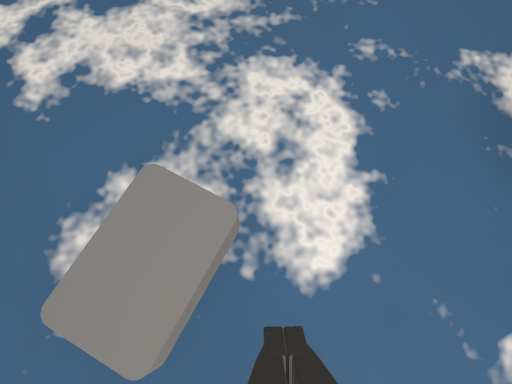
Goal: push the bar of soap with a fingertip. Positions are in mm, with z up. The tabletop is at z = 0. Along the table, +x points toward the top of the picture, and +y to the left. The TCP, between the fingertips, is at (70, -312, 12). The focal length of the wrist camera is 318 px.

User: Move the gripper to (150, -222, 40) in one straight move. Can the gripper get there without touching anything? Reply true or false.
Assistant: false

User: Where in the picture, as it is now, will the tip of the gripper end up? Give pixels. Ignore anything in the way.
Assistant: (70, 142)
